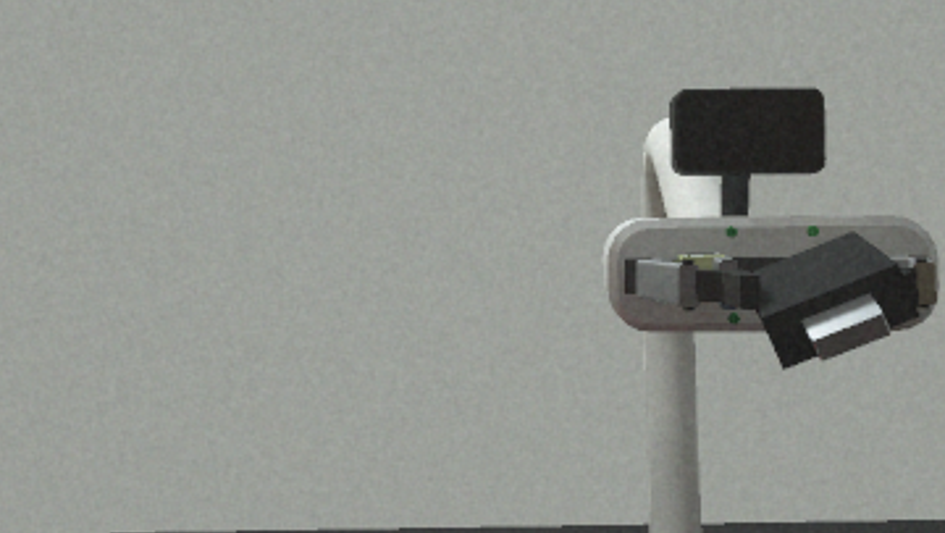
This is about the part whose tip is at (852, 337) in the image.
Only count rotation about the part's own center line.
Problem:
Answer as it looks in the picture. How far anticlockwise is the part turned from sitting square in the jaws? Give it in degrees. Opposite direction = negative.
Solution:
23.3
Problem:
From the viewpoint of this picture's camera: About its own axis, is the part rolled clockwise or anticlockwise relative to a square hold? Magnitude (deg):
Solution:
23.3° anticlockwise
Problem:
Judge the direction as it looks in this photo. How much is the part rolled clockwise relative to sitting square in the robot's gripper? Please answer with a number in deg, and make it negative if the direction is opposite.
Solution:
-23.3
